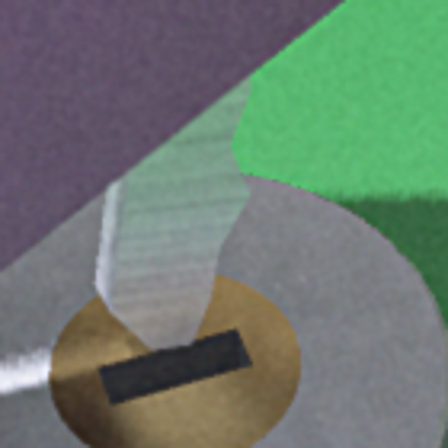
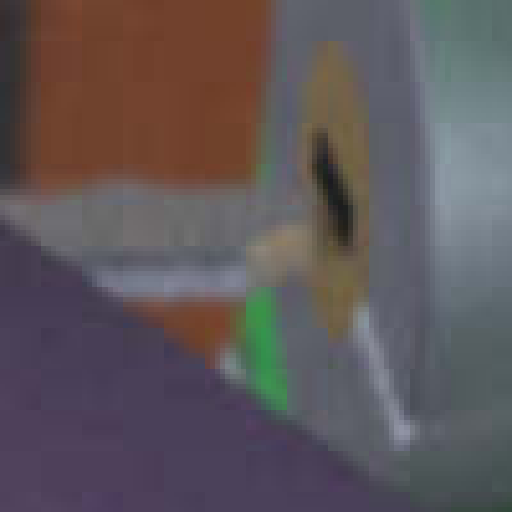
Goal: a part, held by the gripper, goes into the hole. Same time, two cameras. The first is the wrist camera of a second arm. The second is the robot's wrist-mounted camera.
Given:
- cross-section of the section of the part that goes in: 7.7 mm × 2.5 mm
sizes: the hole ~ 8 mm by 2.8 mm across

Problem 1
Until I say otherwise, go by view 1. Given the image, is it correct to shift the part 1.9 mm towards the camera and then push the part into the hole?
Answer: No. Tilt the part's rear end 12.1 degrees left and 12.1 degrees towards the camera, pivoting on its tip. Roll it 4.1 degrees clockwise, as seen from its rear end. Then make that move, and push it straight in.
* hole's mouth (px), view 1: (175,367)
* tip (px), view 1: (163,333)
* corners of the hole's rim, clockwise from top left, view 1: (96,367), (237,328), (253,366), (111,407)
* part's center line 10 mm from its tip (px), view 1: (186,181)
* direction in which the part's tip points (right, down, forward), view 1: [-0.16, 0.80, 0.58]
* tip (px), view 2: (316,227)
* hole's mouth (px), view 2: (333,190)
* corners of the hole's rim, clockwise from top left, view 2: (318,119), (356,210), (349,264), (312,171)
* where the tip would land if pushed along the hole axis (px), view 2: (329,226)
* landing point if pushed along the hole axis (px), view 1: (164,340)
